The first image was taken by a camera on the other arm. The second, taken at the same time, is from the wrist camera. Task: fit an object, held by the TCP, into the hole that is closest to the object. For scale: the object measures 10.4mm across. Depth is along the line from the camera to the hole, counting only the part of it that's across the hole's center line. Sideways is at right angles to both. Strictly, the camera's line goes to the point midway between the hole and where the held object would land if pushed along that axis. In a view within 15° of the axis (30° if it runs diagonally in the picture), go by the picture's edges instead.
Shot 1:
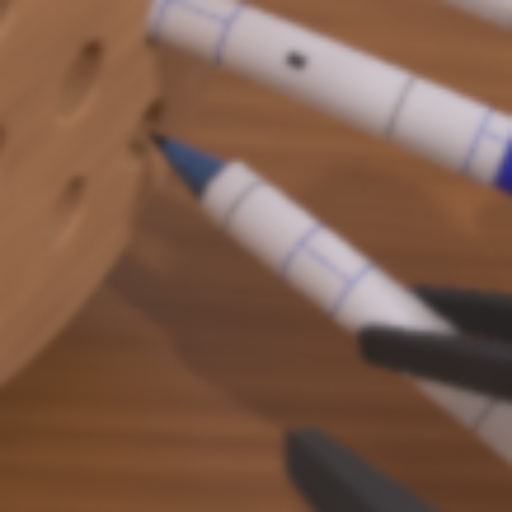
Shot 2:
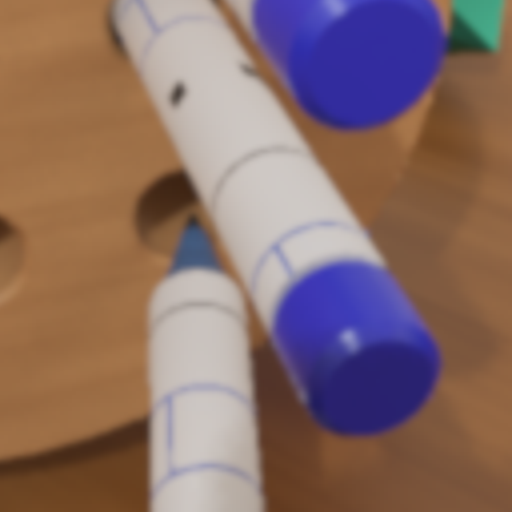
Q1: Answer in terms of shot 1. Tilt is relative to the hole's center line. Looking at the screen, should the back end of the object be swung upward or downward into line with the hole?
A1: upward

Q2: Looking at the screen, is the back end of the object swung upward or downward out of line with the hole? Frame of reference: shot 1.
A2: downward
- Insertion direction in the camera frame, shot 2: [-0.25, -0.52, 0.82]

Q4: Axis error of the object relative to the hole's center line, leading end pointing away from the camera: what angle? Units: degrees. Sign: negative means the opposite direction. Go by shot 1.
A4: 7

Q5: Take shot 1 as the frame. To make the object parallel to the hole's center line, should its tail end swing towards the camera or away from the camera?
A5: Away
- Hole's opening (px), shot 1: (145, 135)
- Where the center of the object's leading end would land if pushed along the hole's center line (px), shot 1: (148, 132)

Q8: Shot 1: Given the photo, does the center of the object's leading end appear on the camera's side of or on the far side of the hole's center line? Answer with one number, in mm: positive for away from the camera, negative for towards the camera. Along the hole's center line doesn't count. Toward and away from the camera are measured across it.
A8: 0.6
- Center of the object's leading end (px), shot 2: (192, 217)
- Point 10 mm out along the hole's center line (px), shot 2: (206, 262)
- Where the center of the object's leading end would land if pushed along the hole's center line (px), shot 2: (192, 215)
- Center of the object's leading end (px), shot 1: (149, 133)
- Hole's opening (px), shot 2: (185, 217)
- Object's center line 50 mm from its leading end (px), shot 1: (378, 311)
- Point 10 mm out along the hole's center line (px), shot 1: (197, 158)
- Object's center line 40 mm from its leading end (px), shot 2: (204, 465)
